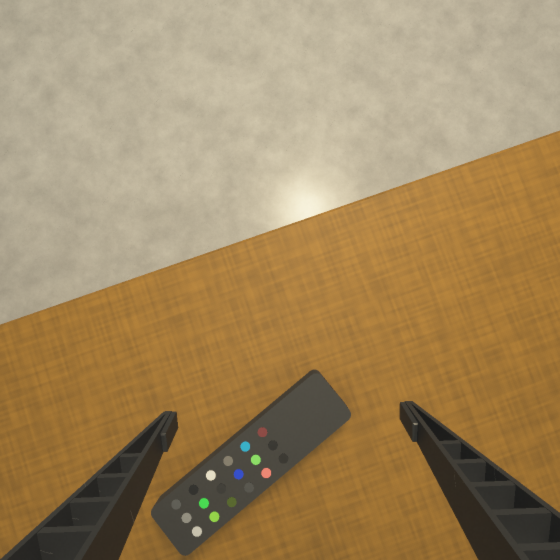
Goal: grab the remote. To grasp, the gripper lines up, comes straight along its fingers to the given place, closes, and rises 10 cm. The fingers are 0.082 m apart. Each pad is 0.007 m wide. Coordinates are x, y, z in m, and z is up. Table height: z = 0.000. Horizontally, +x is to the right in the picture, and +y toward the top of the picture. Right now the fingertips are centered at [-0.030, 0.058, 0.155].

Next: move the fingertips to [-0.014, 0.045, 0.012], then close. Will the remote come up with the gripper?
No
